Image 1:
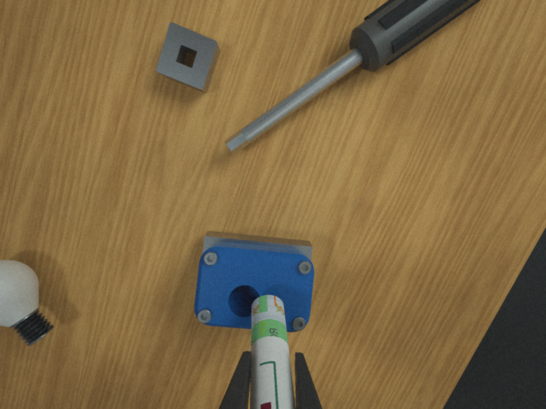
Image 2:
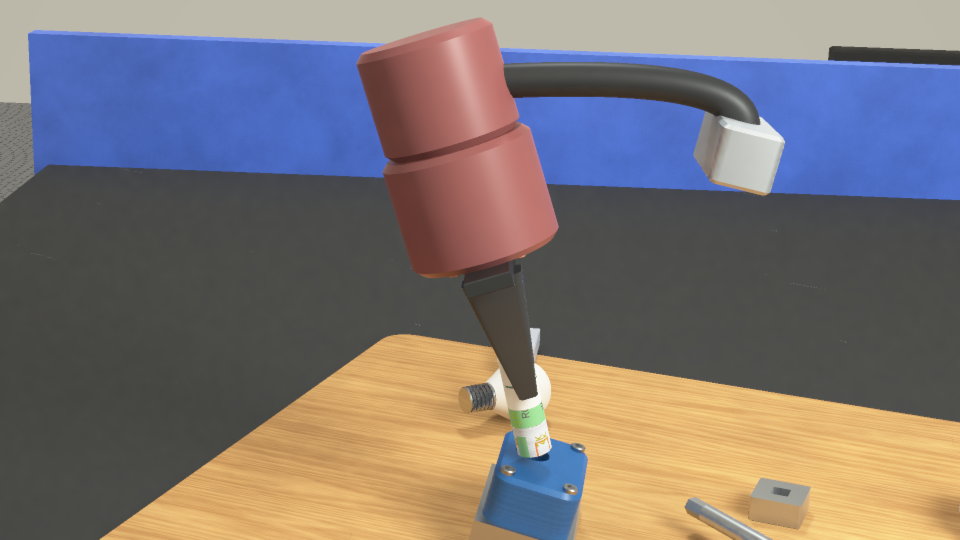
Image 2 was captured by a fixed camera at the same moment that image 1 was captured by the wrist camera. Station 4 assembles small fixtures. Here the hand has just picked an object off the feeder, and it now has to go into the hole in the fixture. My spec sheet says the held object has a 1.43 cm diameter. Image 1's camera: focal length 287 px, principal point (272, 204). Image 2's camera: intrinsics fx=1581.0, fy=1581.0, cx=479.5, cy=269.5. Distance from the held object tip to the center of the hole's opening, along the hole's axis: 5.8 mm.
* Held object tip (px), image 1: (267, 306)
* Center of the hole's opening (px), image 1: (244, 301)
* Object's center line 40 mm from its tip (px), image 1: (272, 400)
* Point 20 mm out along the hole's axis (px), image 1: (242, 317)
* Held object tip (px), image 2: (534, 450)
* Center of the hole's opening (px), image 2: (532, 452)
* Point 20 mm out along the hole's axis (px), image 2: (545, 410)
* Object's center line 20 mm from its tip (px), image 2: (525, 406)
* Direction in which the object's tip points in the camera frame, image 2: [0.20, 0.93, 0.29]
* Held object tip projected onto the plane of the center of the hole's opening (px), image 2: (531, 462)
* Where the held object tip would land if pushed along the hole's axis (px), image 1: (267, 302)
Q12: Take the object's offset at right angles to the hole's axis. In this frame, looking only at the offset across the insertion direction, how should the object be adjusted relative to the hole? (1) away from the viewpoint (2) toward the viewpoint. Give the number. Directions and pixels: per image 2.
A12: 1
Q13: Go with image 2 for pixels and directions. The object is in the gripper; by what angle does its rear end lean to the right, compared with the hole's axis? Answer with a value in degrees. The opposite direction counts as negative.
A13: -26
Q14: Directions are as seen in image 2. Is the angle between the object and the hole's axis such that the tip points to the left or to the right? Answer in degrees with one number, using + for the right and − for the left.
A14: 26
